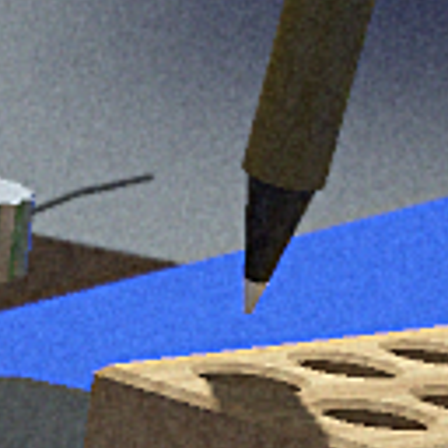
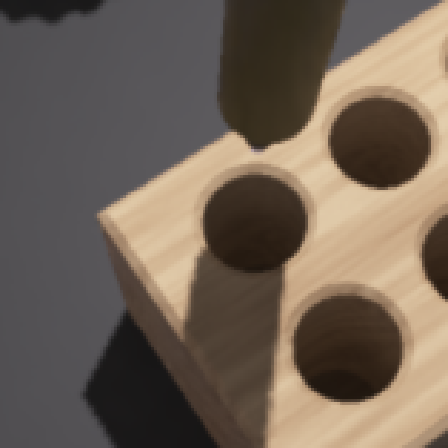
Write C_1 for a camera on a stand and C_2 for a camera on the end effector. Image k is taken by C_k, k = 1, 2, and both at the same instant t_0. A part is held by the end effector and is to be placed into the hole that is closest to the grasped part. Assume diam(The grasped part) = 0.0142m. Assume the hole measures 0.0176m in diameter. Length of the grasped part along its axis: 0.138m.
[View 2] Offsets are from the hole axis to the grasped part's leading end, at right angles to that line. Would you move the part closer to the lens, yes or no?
Yes
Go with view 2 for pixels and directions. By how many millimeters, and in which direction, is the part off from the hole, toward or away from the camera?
8.1 mm away from the camera
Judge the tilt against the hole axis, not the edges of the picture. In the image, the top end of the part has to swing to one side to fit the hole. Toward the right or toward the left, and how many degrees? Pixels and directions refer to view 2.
Toward the left, 4°
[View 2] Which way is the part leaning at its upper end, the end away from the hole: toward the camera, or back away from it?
Toward the camera
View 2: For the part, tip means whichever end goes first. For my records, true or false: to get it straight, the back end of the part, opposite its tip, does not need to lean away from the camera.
False
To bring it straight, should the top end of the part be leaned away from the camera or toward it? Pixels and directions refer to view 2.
Lean it 8 degrees away from the camera.
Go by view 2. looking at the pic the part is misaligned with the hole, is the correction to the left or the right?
to the left
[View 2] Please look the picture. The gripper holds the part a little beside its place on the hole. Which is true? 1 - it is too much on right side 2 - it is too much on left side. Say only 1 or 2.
1
